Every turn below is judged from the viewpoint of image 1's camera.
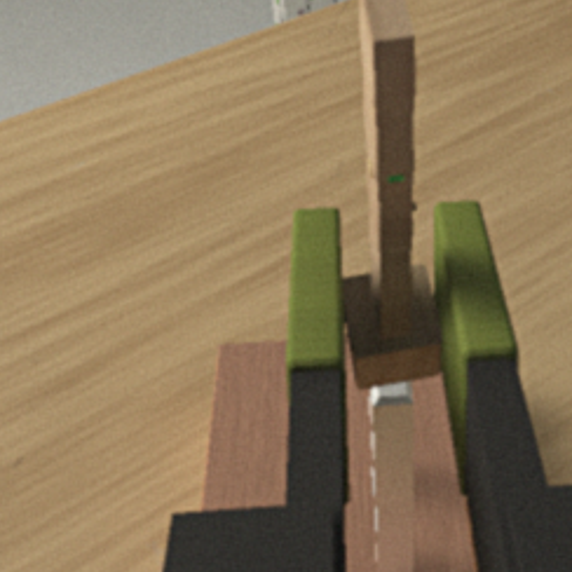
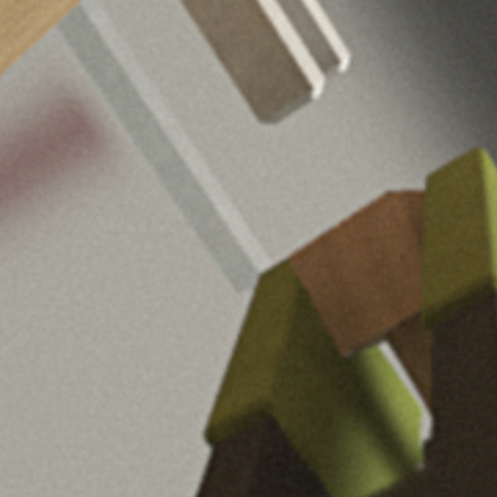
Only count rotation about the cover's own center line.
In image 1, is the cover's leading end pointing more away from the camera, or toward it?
away
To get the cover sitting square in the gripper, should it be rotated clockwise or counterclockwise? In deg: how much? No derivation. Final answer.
clockwise, 7°
